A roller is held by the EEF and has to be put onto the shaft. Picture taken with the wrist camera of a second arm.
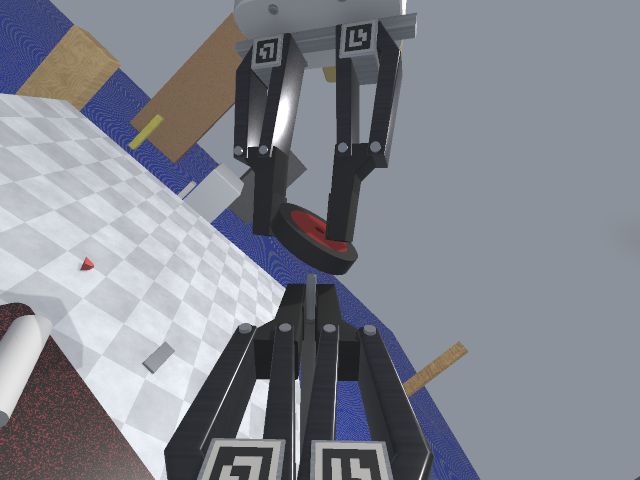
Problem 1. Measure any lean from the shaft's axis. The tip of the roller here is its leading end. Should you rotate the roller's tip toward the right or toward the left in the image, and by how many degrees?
Toward the right, 32°
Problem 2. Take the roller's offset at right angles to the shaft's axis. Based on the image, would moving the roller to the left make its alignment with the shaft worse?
Yes
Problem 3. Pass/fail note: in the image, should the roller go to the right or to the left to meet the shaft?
To the right
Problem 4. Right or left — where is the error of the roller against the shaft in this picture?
Left
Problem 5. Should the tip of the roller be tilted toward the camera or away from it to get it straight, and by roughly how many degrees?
Toward the camera, 13°
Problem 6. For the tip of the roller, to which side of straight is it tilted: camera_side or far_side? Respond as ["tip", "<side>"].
["tip", "far_side"]
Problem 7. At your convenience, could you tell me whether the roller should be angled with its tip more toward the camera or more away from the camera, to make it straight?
Toward
